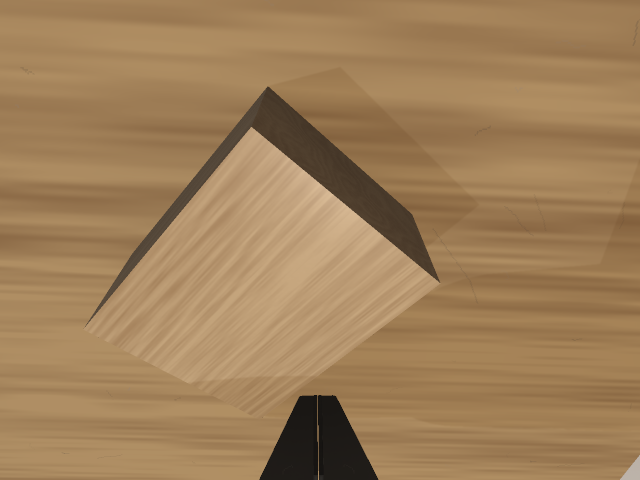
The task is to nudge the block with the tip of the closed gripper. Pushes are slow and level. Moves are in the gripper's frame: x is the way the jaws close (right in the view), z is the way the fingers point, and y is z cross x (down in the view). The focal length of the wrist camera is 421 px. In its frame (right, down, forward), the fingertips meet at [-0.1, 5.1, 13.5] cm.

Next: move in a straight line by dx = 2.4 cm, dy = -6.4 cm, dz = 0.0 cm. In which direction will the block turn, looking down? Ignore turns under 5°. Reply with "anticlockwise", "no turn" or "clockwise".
anticlockwise
